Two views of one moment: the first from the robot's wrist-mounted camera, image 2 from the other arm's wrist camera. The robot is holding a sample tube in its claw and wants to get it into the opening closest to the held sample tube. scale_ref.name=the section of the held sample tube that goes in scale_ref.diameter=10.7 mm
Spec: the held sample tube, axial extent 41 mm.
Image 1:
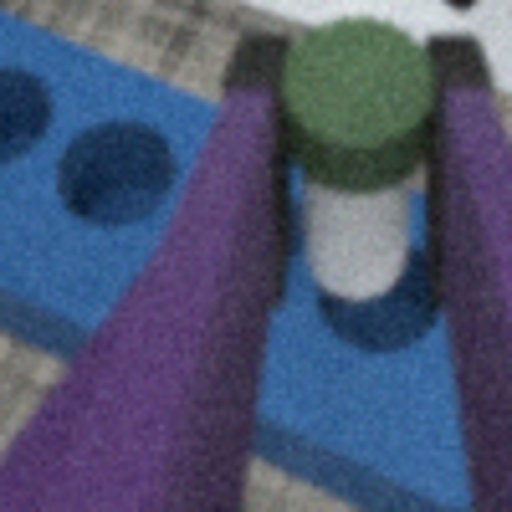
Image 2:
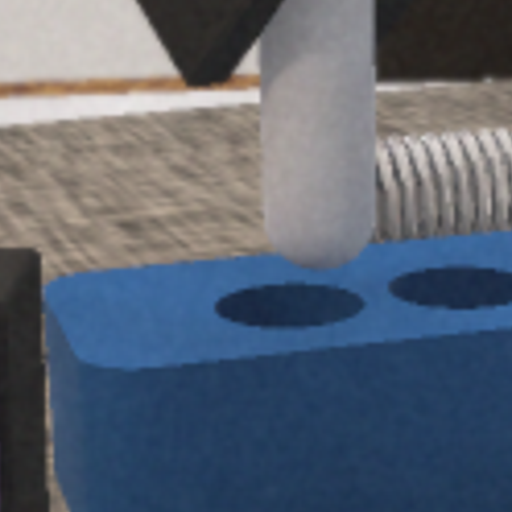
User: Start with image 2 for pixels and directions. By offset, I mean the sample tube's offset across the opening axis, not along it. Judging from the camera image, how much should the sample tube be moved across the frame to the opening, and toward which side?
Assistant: 3 mm toward the left
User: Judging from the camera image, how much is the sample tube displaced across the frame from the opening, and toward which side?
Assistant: 3 mm toward the right
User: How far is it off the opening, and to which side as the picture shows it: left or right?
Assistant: 3 mm to the right
